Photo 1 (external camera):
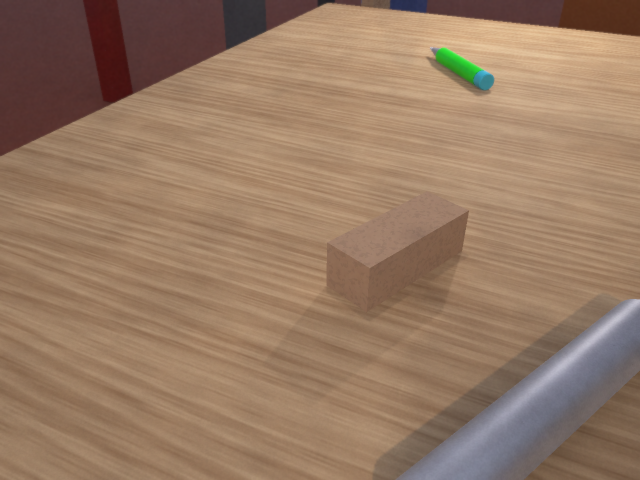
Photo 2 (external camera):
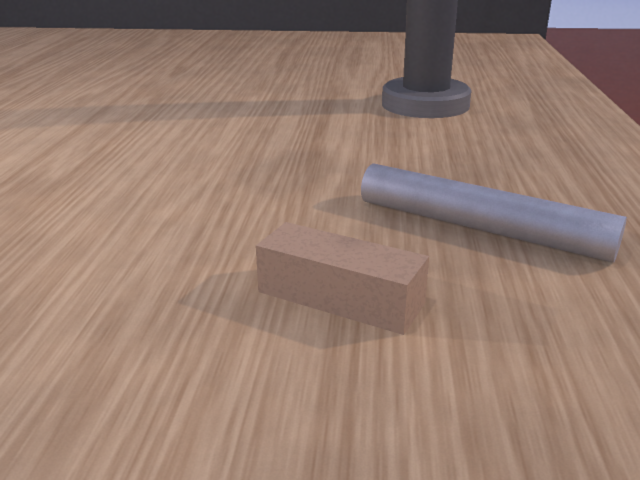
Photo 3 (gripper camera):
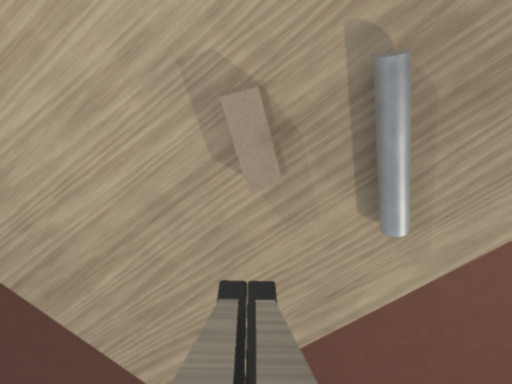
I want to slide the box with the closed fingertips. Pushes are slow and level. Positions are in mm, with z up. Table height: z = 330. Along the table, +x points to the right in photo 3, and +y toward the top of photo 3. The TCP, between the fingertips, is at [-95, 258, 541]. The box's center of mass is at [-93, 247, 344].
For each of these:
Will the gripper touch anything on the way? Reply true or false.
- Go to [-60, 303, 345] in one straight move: false
